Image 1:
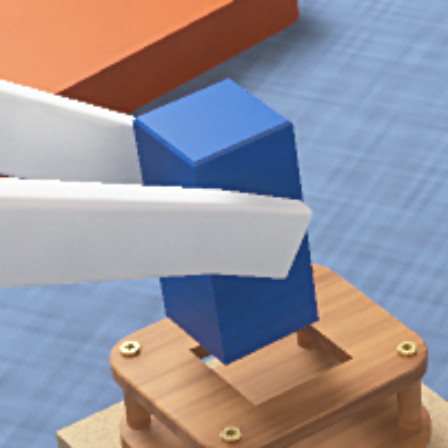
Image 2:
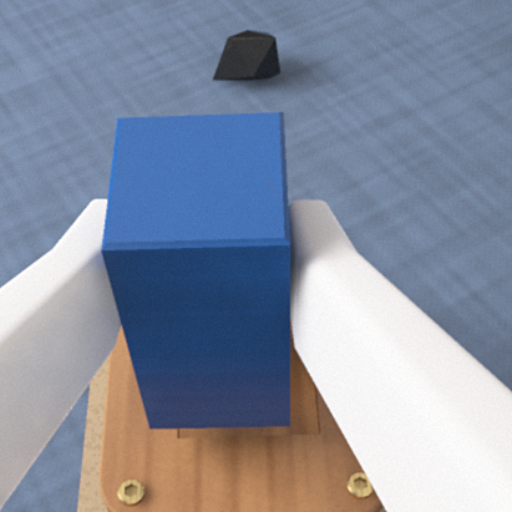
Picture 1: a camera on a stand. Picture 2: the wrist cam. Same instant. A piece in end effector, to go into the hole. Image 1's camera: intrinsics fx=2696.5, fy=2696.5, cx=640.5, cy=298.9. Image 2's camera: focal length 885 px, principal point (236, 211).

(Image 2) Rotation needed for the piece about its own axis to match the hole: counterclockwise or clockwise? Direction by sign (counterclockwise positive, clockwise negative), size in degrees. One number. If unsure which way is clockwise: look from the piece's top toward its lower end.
1
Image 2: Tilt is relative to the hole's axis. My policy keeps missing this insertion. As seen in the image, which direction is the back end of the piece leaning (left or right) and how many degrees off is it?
Left, 2 degrees
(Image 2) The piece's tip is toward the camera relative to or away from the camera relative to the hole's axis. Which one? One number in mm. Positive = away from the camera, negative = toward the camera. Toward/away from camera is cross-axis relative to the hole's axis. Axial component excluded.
-3.2
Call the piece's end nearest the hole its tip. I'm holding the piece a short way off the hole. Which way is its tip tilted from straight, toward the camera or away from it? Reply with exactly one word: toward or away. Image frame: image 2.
away
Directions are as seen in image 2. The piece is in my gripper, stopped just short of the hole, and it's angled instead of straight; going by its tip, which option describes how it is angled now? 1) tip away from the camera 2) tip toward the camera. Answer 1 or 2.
1
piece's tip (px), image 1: (242, 320)
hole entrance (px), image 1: (271, 354)
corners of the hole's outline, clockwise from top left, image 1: (188, 349), (285, 305), (353, 358), (255, 405)
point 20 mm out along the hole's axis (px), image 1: (263, 273)
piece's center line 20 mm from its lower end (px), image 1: (230, 239)
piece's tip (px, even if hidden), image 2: (221, 367)
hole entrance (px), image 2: (246, 373)
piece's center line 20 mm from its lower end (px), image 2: (212, 300)
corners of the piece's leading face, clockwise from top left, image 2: (161, 316), (282, 313), (286, 424), (154, 427)
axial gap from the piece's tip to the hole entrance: 7.5 mm
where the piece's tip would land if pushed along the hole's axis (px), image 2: (222, 391)
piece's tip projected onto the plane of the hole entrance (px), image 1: (245, 350)
